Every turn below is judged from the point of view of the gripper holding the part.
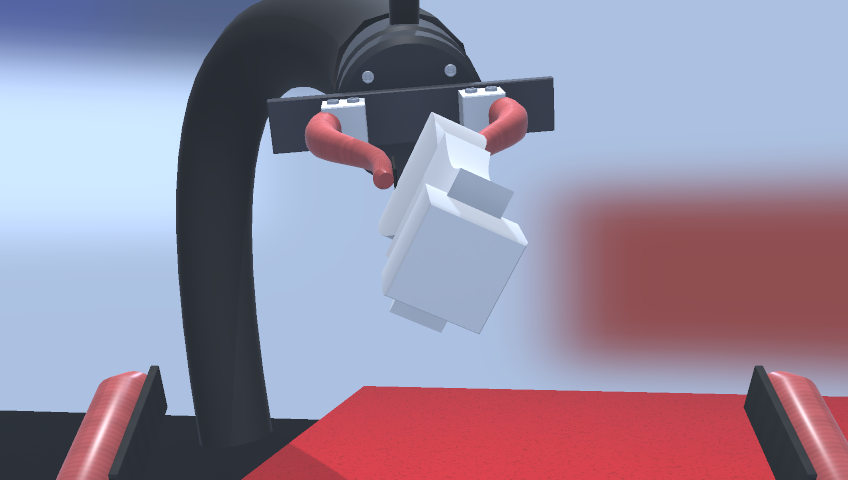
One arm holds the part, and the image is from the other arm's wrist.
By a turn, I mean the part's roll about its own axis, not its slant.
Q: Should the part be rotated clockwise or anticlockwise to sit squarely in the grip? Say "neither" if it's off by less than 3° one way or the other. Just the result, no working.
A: Clockwise
